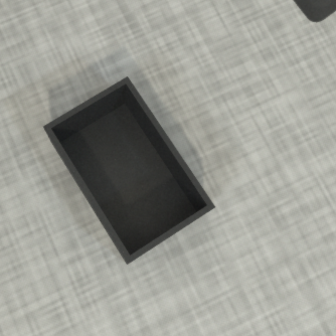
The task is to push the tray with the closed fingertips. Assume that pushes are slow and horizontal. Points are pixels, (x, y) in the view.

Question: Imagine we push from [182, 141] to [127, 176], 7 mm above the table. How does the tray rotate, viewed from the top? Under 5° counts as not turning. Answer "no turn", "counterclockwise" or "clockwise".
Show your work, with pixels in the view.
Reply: In the view, it goes mostly left.
The center of mass is at [126, 173].
The push's line passes through the center of mass.
Pushing left, through the center of mass, slides it with almost no turn.
Answer: no turn
